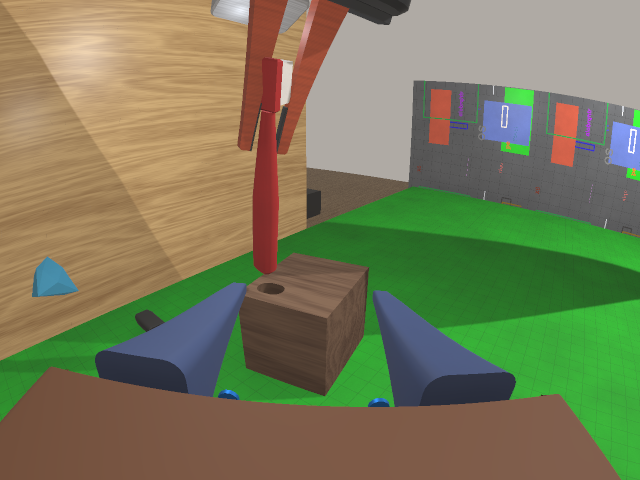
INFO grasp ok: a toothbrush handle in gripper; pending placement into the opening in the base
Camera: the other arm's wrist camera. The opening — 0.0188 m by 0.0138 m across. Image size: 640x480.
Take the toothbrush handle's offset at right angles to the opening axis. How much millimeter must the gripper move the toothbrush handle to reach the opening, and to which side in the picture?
3.0 mm to the right
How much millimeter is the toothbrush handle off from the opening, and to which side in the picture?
3.0 mm to the left
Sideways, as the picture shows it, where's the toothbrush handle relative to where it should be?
Too far left
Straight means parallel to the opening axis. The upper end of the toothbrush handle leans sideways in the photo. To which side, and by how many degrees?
Right, 3°
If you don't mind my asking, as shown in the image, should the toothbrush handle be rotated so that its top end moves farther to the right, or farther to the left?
Its top end should move 3° farther to the left.
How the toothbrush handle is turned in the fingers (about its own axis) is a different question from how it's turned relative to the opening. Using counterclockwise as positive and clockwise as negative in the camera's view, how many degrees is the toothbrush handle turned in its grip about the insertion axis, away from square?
+32°
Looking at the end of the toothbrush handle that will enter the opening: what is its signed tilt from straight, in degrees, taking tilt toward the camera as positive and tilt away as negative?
-17°
